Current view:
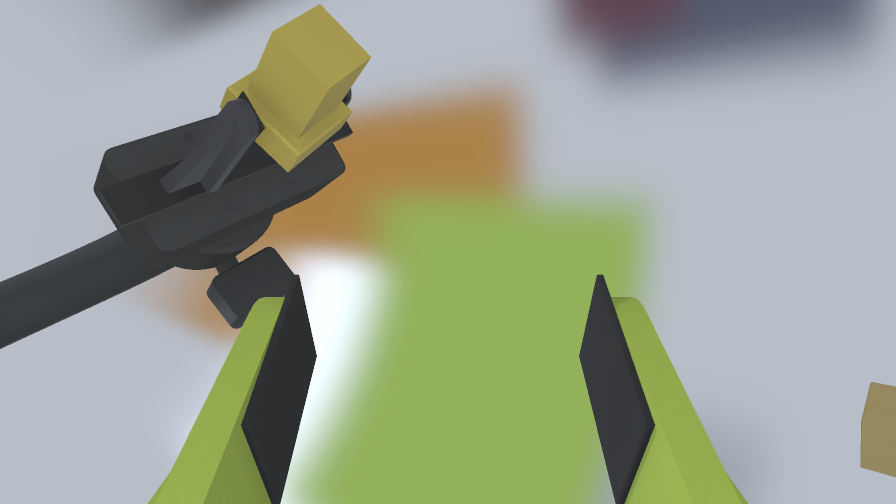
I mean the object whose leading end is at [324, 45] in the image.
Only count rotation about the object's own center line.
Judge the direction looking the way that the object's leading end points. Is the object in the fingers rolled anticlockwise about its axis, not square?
No

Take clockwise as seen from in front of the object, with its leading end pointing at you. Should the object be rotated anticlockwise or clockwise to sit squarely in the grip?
Clockwise

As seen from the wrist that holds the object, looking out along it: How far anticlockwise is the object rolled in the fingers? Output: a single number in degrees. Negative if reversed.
-15
